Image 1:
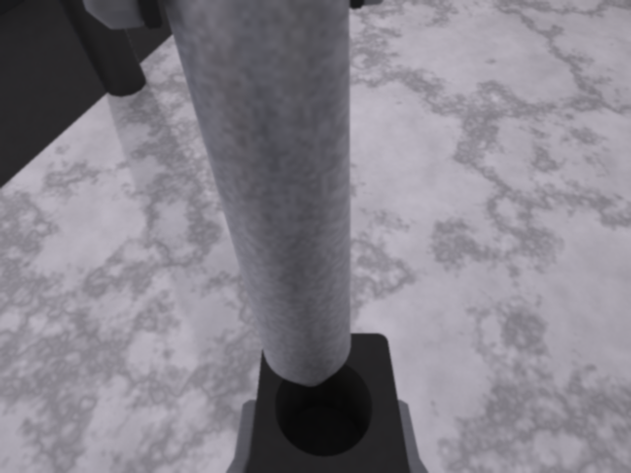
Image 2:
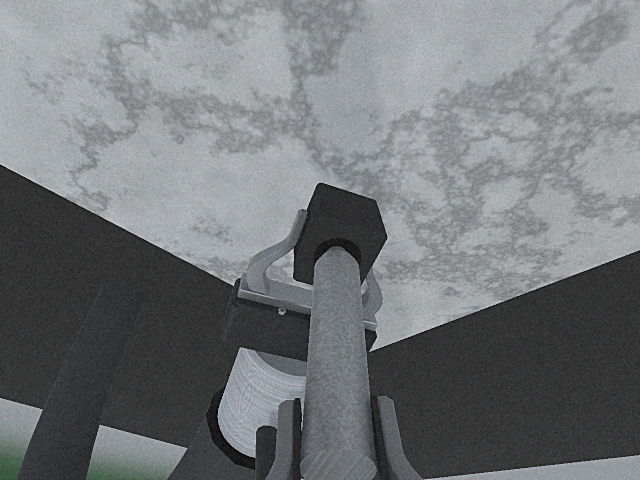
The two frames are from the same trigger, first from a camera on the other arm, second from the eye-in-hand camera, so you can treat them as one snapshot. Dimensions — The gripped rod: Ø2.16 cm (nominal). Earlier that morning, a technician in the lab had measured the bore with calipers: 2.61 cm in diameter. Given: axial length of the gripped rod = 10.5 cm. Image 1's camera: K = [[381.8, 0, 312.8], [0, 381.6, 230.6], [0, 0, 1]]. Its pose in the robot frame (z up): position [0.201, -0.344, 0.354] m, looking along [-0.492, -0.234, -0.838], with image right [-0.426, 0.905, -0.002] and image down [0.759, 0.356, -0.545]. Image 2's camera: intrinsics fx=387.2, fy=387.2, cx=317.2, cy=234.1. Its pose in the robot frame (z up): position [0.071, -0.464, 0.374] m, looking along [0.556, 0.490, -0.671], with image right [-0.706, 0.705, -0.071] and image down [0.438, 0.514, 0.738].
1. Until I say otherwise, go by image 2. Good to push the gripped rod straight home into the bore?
No. Tilt the gripped rod's tail end 3 degrees to the right, pivoting on its tip. Move the gripped rod 7.4 mm further from the camera. Then guide it straight in.
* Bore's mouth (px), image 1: (323, 402)
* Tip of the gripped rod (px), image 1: (310, 367)
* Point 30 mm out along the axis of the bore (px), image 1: (326, 340)
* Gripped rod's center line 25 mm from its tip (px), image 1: (302, 311)
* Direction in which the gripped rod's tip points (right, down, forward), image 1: [0.07, 0.75, 0.66]
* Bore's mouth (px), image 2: (337, 258)
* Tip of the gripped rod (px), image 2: (336, 254)
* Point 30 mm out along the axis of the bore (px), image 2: (341, 296)
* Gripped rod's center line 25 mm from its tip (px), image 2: (336, 286)
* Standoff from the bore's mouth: 6.6 mm
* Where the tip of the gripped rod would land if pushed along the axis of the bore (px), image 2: (335, 247)
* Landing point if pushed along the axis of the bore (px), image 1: (310, 379)
